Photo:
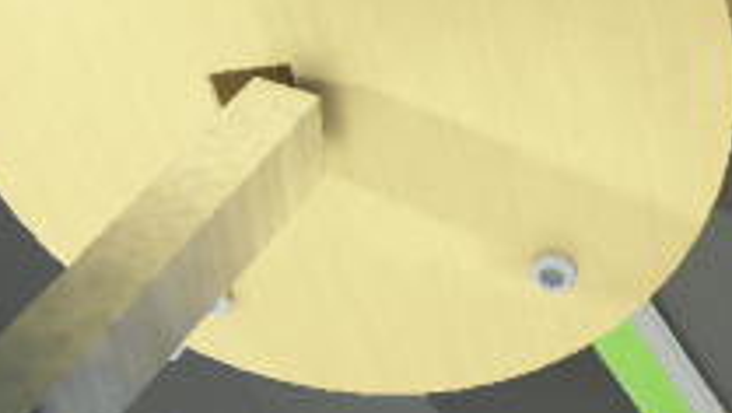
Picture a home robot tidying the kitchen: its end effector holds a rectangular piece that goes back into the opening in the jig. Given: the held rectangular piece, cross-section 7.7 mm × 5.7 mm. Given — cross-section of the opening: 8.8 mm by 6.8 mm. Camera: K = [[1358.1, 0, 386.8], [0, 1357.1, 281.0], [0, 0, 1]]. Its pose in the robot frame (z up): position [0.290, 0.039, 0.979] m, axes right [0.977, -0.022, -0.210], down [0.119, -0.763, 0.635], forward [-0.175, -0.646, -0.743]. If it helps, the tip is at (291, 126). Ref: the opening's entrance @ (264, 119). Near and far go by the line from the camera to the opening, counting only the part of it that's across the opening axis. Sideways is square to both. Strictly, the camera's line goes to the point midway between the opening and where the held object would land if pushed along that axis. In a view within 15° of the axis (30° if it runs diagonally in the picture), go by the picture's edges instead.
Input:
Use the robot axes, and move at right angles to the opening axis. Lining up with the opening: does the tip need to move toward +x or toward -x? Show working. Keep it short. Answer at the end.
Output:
Move to the right ≈ -2.1 mm, along [0.90, -0.43, 0.00]
Move away from the viewer ≈ 1.9 mm, along [-0.43, -0.90, 0.00]
x: -2.1 × 0.9 + 1.9 × -0.43 = -2.7 mm
So: -x

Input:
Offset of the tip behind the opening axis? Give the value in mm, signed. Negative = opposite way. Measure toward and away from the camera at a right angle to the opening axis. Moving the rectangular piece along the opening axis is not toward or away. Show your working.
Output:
Tip at (291, 126), opening at (264, 119)
Gap along the axis ≈ 1.8 mm
Pushed straight in, it lands at (297, 114)
Its miss has a component of 19.2 px toward the viewer
Scale that way ≈ 10.12 px/mm
Offset = 19.2 / 10.12 = 1.9 mm
So: -1.9

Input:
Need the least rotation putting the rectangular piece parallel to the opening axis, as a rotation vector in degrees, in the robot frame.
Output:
[-4, 16, 0]

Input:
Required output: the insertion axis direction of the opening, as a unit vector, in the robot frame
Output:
[0.00, 0.00, -1.00]

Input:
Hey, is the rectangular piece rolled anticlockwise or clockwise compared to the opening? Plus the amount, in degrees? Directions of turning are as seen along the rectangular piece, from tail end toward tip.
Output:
15° clockwise

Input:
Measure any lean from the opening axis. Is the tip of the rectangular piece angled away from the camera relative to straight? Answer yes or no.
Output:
no

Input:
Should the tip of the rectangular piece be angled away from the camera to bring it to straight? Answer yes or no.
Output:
yes

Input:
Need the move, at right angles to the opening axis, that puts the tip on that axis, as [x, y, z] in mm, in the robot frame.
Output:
[-2.7, -0.8, 0.0]
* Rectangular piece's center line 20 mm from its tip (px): (140, 290)
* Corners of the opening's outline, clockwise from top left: (207, 76), (287, 66), (320, 160), (243, 168)
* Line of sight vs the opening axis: 38°
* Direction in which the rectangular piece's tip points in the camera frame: [0.47, -0.63, 0.61]
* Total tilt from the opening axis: 17°
